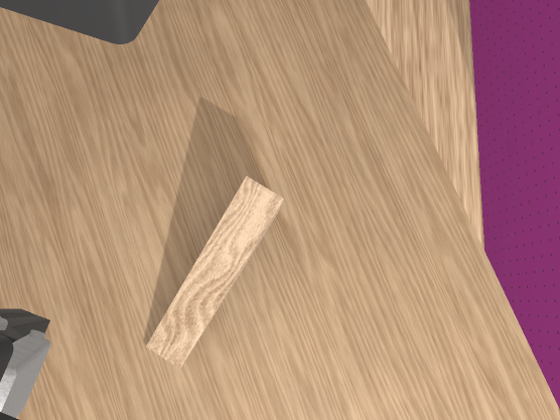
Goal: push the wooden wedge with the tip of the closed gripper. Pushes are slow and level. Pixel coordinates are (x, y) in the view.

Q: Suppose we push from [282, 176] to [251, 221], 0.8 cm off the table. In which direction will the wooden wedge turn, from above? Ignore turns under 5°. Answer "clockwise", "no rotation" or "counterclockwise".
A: no rotation
